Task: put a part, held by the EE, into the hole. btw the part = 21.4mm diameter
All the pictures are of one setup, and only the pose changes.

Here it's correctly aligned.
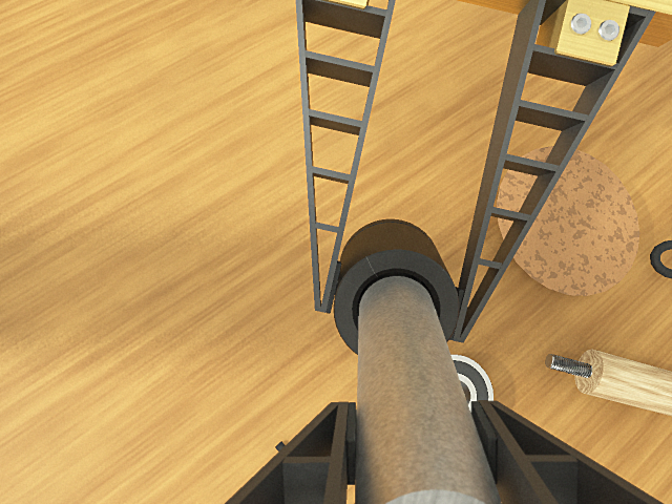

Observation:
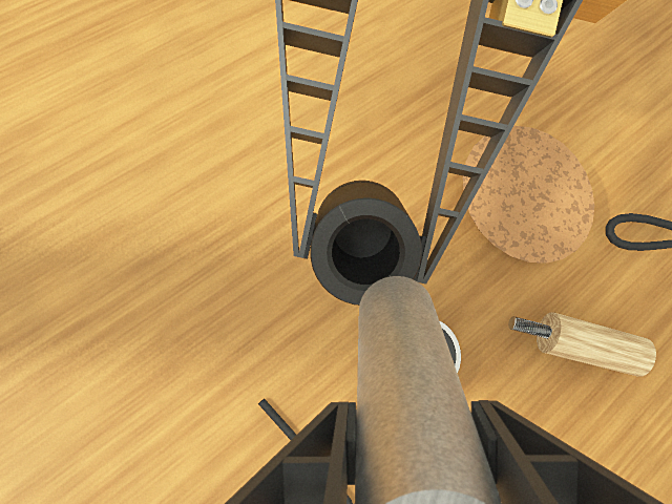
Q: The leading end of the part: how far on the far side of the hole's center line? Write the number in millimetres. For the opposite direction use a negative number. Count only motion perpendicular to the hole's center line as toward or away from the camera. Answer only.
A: 11.9
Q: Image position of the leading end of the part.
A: (396, 311)
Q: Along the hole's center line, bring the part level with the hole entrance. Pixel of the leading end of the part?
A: (389, 284)

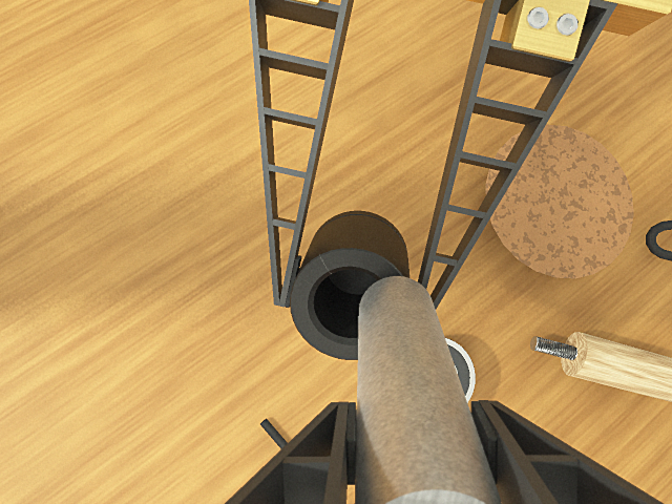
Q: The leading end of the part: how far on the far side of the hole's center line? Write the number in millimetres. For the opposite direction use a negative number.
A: -1.1
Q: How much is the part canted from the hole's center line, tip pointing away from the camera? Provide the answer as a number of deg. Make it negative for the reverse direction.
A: 4
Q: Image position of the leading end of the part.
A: (396, 311)
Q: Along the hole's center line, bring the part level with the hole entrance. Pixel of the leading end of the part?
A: (396, 306)

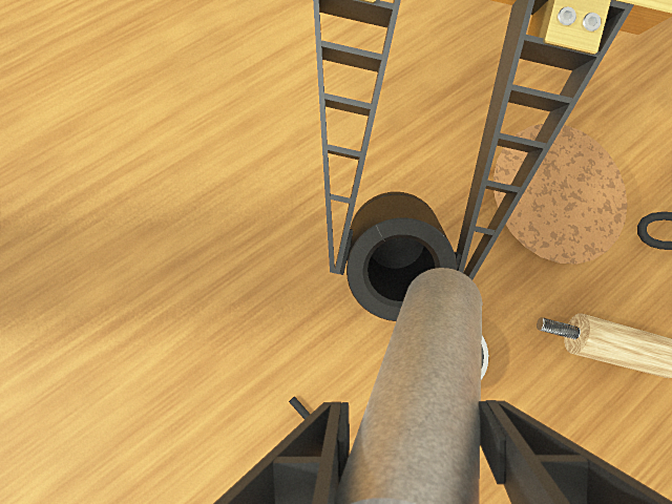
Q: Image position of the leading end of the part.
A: (443, 303)
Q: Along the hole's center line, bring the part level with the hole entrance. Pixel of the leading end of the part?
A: (431, 271)

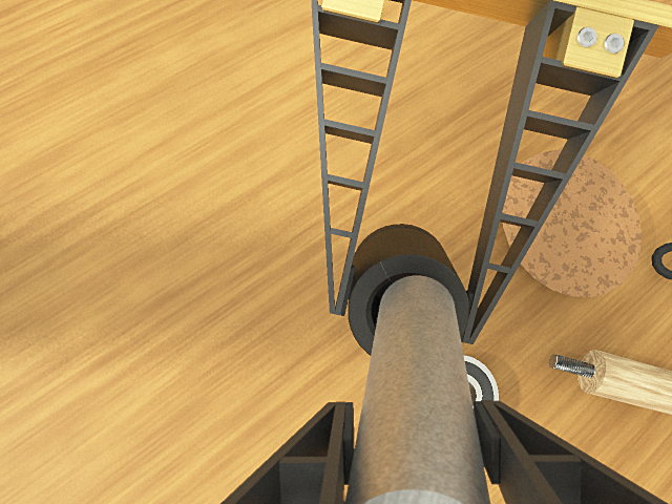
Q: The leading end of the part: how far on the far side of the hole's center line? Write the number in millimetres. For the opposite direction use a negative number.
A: -2.7
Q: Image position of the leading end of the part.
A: (416, 311)
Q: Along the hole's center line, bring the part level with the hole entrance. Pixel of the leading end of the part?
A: (414, 303)

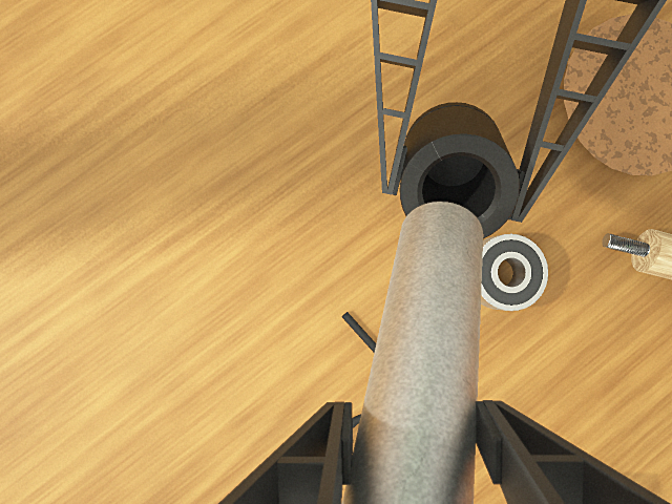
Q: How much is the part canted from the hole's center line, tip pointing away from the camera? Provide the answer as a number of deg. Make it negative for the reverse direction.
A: -12
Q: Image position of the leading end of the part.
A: (441, 235)
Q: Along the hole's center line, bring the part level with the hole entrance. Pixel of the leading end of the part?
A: (438, 193)

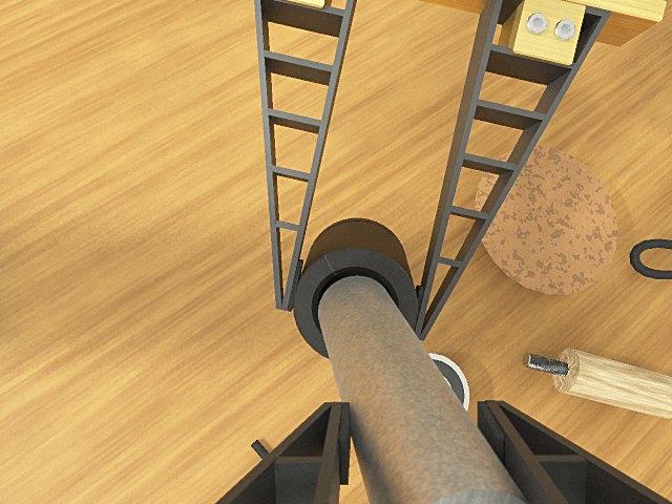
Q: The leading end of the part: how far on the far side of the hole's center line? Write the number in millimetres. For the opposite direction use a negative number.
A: -0.1
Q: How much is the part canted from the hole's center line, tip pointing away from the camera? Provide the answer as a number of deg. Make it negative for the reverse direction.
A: 0
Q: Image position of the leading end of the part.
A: (355, 311)
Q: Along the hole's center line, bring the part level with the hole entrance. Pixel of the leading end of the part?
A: (355, 308)

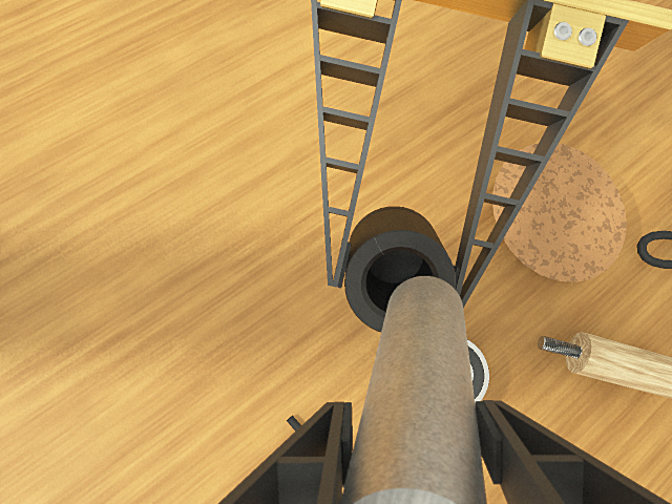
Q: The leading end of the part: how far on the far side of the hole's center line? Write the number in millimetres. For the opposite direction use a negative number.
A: 1.7
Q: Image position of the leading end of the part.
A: (425, 311)
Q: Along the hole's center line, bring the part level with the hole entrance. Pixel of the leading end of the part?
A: (417, 285)
